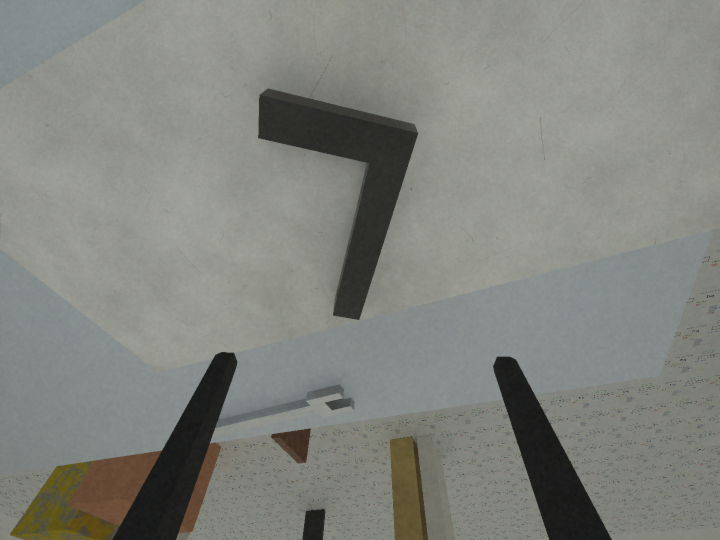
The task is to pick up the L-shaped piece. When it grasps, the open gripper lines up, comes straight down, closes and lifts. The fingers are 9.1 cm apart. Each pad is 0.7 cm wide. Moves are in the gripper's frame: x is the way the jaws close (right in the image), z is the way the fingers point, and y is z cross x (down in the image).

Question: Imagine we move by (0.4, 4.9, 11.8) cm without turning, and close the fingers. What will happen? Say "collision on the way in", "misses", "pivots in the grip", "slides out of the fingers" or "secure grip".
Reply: secure grip

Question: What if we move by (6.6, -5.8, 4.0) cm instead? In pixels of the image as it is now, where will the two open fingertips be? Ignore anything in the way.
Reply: (427, 154) and (701, 156)

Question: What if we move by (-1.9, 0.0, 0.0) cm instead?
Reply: (182, 356) and (440, 360)
